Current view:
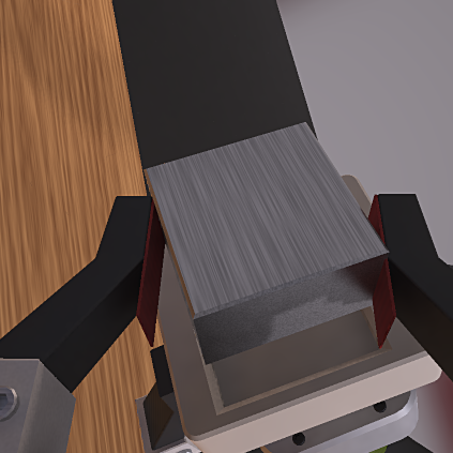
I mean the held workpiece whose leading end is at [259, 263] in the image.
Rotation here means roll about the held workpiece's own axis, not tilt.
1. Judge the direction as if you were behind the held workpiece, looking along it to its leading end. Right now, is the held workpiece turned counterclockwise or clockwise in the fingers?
counterclockwise
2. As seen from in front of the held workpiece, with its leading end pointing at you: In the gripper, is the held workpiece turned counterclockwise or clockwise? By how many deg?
clockwise, 21°
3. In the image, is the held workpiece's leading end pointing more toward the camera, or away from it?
away
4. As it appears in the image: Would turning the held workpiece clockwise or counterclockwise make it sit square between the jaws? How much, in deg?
clockwise, 21°
